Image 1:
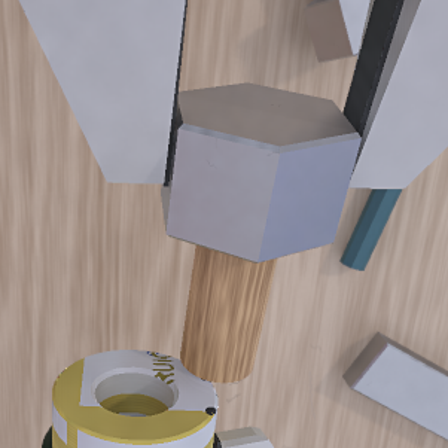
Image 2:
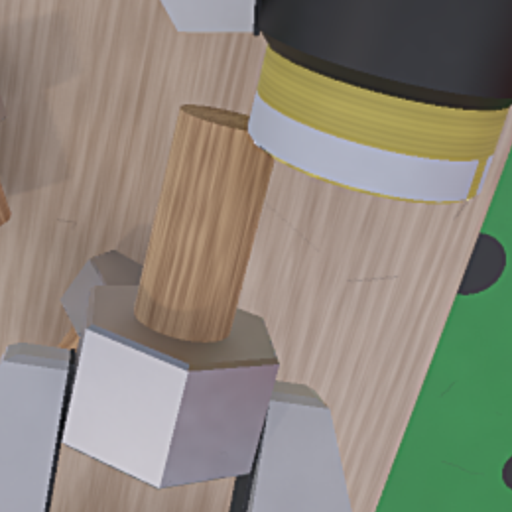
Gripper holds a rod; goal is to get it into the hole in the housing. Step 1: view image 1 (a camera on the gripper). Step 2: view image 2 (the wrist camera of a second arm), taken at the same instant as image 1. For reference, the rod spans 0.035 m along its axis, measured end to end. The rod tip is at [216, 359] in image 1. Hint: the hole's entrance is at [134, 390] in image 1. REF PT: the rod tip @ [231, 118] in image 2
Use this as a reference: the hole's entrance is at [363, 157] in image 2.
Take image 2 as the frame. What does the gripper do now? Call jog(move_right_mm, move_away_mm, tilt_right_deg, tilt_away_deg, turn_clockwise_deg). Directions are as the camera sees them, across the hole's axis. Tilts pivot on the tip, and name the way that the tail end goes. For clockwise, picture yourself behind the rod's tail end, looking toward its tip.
jog(13.0, -4.6, 0, 6, 0)
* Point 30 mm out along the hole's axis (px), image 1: [148, 166]
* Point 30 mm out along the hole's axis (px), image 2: [284, 429]
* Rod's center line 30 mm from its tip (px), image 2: [164, 393]
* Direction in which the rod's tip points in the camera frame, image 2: [0.23, -0.93, -0.28]
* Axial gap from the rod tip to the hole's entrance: 0.7 mm
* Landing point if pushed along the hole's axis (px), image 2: [232, 112]
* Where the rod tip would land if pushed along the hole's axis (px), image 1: [216, 363]
